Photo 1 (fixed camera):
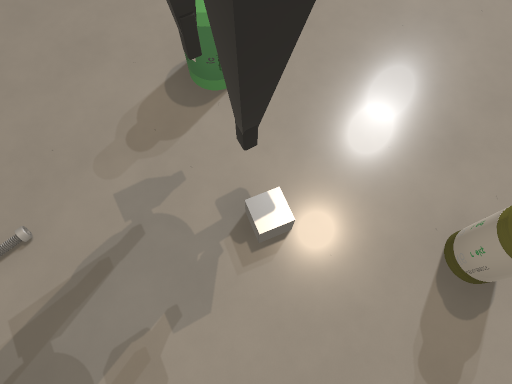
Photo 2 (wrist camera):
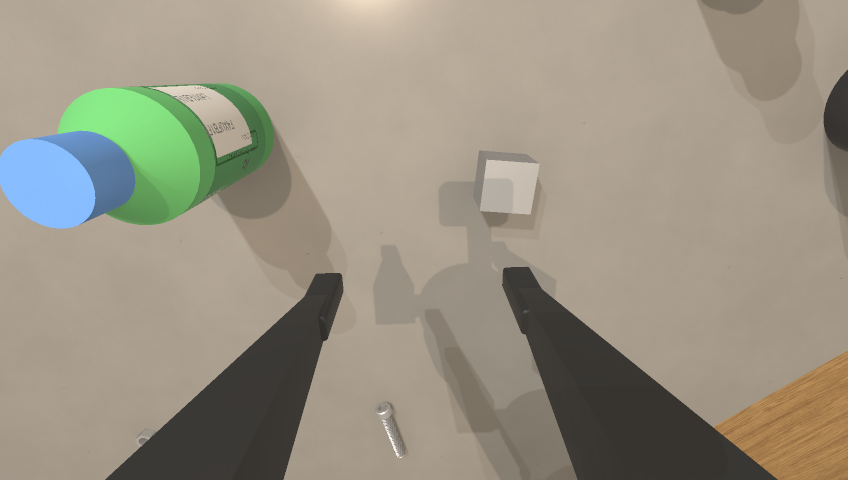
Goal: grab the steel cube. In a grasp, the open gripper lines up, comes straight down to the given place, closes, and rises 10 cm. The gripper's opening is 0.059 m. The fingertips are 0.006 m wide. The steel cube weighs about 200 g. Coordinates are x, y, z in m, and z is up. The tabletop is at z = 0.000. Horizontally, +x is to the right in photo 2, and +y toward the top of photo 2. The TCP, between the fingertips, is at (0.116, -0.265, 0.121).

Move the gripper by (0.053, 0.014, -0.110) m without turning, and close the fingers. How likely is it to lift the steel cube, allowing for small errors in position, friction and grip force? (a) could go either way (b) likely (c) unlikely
b

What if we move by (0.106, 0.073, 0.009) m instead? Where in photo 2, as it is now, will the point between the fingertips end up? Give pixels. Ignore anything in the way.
(789, 67)

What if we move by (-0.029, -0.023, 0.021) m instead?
(340, 370)

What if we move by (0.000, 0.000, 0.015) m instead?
(423, 300)

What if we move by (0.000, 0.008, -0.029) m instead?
(421, 232)
